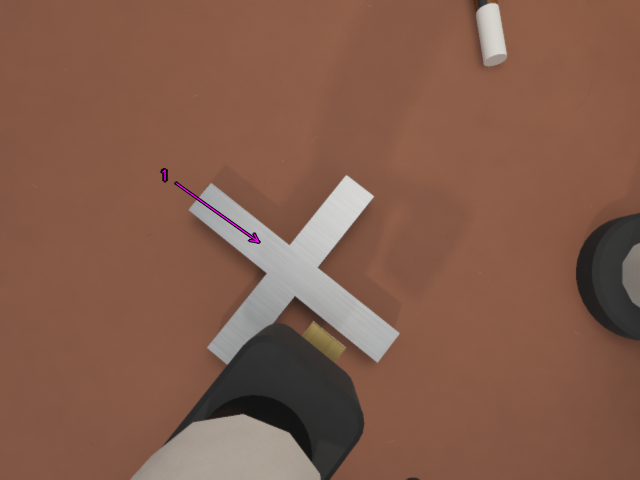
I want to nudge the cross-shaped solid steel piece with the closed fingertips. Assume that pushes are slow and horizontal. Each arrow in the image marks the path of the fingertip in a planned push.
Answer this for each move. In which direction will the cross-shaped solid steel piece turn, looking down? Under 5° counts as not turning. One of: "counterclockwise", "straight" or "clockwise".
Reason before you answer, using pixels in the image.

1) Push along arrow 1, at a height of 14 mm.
Center of mass: (293, 270)
Path: (175, 183) to (258, 241)
Looking along the push, its line passes 2 mm left of the center of mass.
That leaves almost no lever to turn it.
Answer: straight
